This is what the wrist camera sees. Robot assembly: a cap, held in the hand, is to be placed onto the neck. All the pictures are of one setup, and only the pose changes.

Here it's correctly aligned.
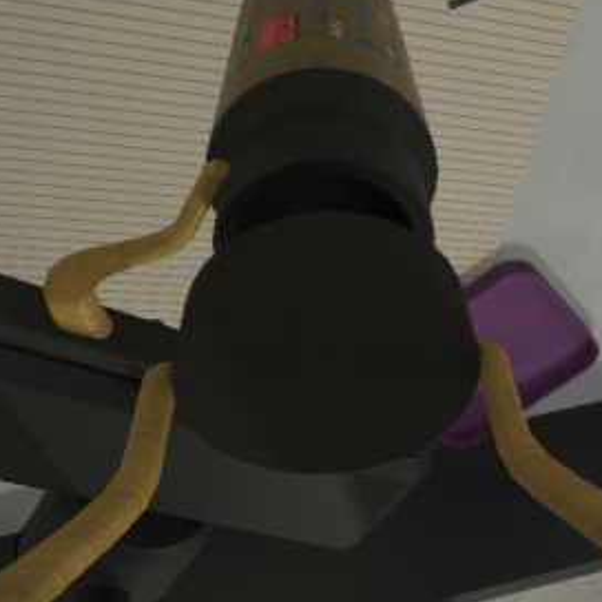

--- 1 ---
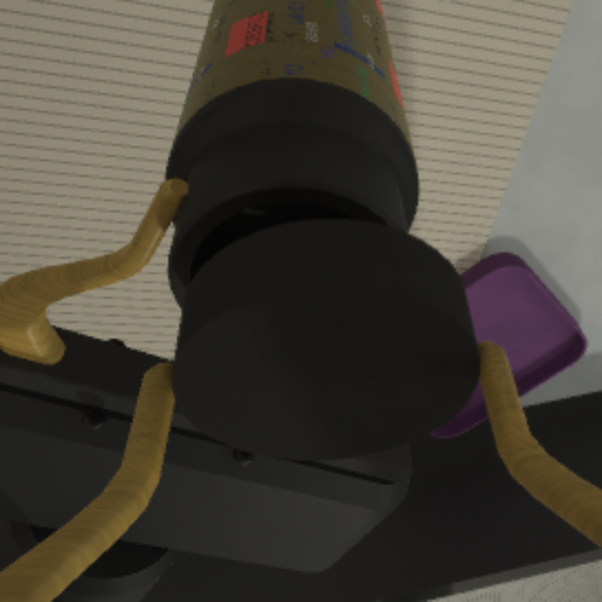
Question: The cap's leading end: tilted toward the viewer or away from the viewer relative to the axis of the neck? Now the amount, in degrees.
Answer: 5.2° toward
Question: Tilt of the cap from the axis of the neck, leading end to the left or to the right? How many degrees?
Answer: 0.1° left
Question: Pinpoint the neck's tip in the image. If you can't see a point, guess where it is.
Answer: (293, 281)
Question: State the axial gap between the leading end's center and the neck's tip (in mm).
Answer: 8.3

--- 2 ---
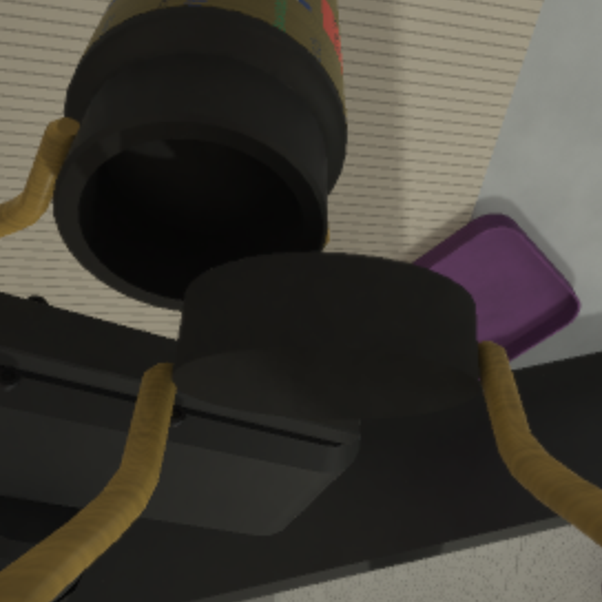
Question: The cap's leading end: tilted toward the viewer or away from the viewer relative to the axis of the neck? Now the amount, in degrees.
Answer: 22.4° toward
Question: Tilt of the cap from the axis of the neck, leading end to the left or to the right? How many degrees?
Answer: 2.3° right
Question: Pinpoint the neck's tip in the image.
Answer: (195, 228)
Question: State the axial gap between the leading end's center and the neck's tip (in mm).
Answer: 9.1

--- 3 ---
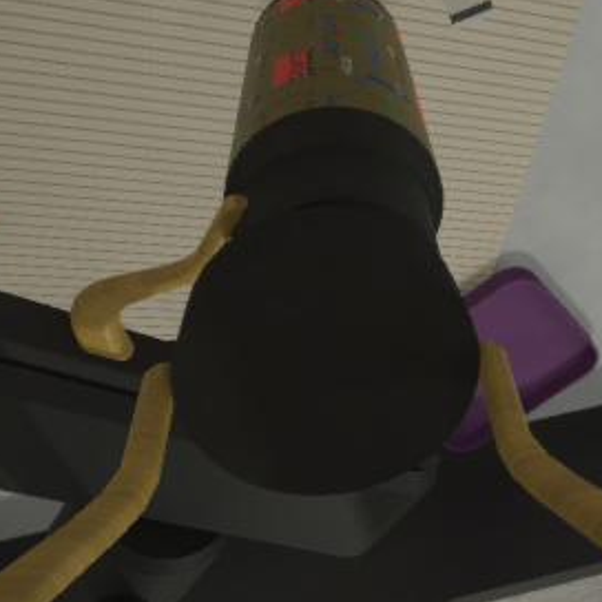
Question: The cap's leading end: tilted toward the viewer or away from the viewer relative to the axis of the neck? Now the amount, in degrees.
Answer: 12.5° away
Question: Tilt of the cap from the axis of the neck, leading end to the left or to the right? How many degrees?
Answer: 1.8° left
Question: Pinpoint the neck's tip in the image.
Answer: (339, 280)
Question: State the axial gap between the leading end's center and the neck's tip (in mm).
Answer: 22.2

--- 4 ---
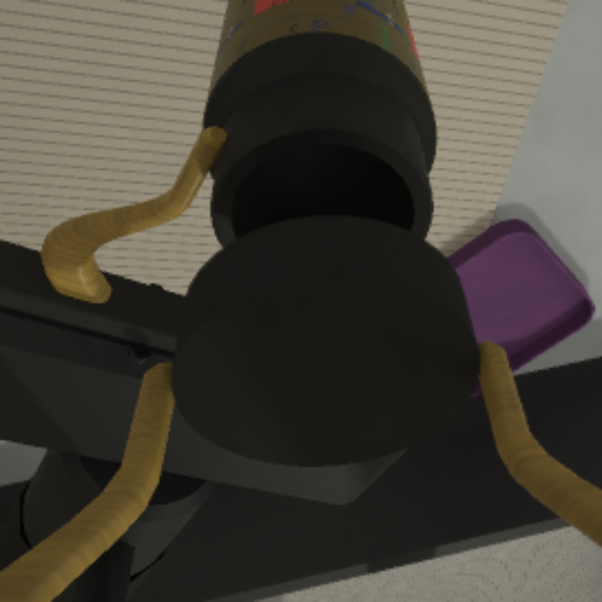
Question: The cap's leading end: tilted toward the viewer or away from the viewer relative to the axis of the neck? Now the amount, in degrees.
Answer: 0.3° toward
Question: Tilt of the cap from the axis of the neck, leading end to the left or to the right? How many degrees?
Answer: 0.6° left
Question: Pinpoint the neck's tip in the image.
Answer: (324, 219)
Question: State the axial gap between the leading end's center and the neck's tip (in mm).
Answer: 23.2

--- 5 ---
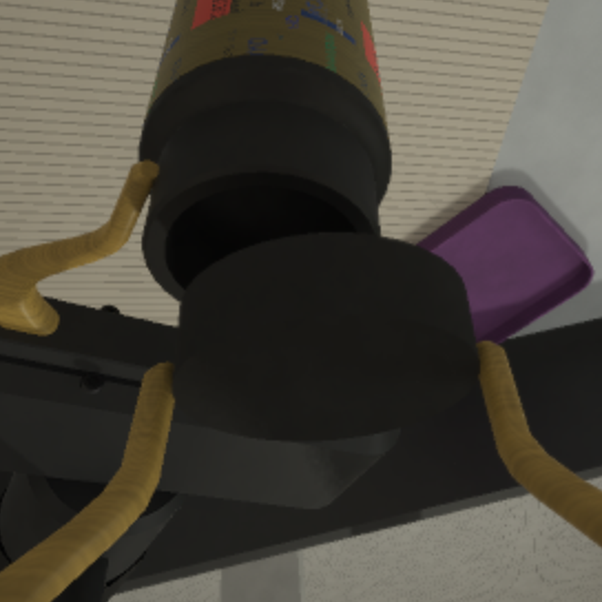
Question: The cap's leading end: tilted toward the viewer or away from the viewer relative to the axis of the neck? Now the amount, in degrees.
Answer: 8.8° toward
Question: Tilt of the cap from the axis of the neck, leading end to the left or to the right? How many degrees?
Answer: 1.0° left
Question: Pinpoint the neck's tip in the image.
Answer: (265, 257)
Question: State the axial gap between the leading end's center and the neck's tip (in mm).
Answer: 14.5

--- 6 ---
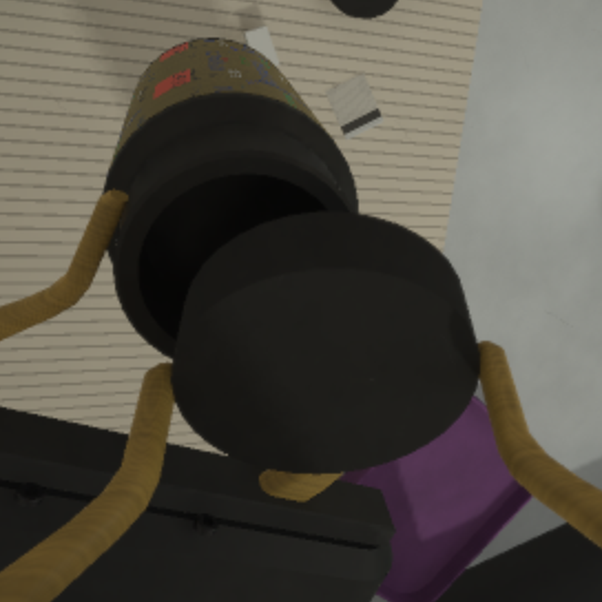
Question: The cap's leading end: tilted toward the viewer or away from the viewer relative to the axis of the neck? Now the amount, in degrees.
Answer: 12.6° toward
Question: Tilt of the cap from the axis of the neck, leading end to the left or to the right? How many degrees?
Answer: 12.5° right
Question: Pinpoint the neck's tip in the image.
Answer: (246, 270)
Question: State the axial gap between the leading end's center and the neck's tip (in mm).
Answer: 9.1

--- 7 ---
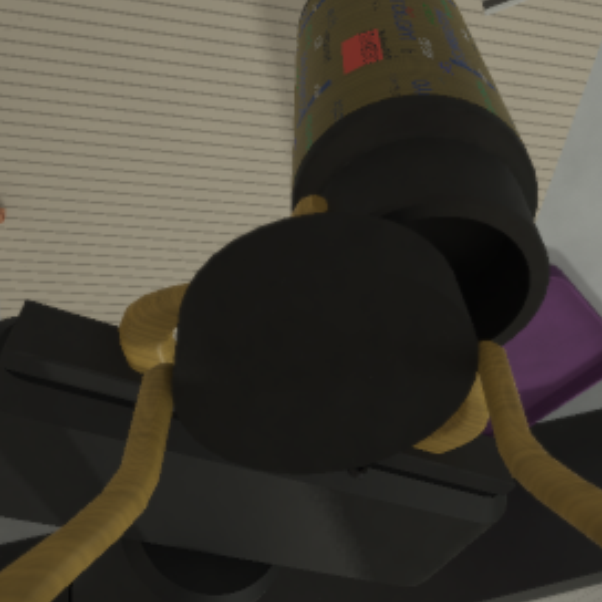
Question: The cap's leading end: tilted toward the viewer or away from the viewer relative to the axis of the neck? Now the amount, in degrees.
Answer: 0.4° toward
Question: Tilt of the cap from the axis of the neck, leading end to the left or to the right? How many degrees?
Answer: 4.3° left
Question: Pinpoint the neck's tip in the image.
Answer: (433, 294)
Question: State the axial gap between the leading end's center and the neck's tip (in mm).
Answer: 4.8
